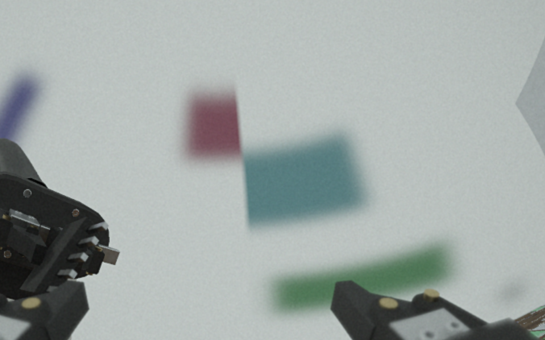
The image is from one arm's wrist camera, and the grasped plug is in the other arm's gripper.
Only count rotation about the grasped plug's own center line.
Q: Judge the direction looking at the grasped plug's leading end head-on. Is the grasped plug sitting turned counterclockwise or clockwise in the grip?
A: Clockwise
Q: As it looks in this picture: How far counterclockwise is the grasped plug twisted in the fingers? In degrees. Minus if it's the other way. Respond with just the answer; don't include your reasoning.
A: -25
